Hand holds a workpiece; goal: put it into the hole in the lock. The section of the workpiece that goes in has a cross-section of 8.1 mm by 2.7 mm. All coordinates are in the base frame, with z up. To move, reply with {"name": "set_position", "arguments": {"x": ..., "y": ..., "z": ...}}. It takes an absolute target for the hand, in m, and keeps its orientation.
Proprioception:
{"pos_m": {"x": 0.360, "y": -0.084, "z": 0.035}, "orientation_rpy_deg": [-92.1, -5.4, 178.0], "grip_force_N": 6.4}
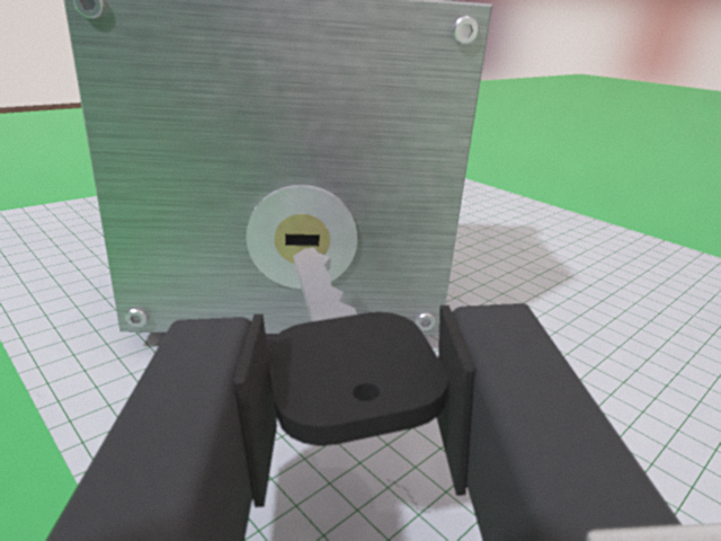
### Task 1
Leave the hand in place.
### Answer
{"name": "set_position", "arguments": {"x": 0.360, "y": -0.084, "z": 0.035}}
